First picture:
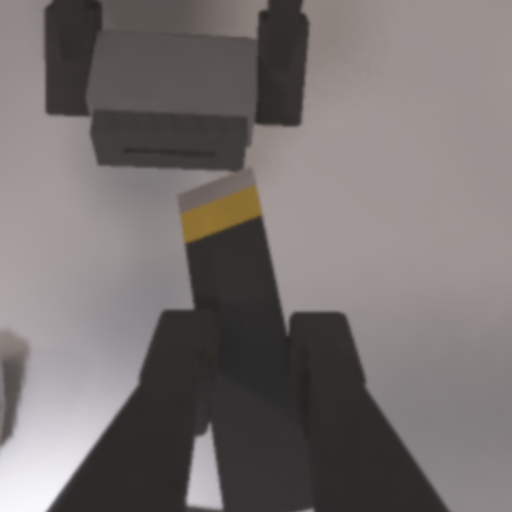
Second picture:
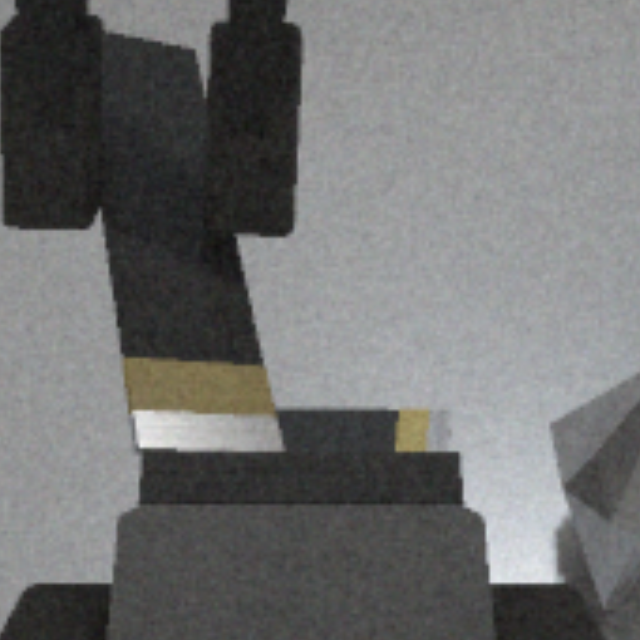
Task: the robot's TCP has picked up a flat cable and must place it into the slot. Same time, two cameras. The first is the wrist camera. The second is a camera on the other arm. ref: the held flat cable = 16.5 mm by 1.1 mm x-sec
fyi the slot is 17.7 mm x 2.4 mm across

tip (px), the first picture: [214, 181]
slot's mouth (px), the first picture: [169, 153]
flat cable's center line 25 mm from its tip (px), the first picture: [237, 310]
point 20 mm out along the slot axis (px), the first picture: [160, 253]
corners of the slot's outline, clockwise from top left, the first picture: [123, 148], [215, 152], [215, 157], [124, 153]
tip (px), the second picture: [211, 452]
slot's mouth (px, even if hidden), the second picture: [301, 482]
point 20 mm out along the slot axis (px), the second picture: [301, 302]
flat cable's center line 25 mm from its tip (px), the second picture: [173, 245]
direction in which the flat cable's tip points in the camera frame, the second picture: [0.21, 0.76, -0.62]
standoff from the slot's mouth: 4 mm
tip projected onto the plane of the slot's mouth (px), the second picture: [209, 494]
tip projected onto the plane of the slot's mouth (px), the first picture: [215, 161]

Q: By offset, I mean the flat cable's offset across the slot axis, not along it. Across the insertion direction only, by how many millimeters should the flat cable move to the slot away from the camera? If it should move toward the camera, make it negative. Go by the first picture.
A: -3 mm

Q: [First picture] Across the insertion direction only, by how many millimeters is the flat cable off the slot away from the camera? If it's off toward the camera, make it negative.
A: +3 mm

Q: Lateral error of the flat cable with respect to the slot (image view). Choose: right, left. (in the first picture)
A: Right

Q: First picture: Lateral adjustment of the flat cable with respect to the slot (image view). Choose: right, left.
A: Left

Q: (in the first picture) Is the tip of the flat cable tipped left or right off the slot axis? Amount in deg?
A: 12° left

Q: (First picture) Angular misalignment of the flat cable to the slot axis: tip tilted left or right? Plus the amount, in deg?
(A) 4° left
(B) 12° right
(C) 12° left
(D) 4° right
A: C

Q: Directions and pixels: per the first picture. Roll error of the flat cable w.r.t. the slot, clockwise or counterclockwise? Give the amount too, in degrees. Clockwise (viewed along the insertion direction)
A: 29° counterclockwise

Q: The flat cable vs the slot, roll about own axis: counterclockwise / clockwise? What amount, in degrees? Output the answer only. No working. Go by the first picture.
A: 29° counterclockwise

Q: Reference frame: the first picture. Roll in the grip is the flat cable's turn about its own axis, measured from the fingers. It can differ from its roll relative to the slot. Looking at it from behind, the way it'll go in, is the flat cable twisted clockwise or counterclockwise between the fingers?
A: counterclockwise

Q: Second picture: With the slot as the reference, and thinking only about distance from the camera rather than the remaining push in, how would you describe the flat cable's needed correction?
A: Closer to the camera

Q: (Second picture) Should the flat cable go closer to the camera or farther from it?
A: Closer
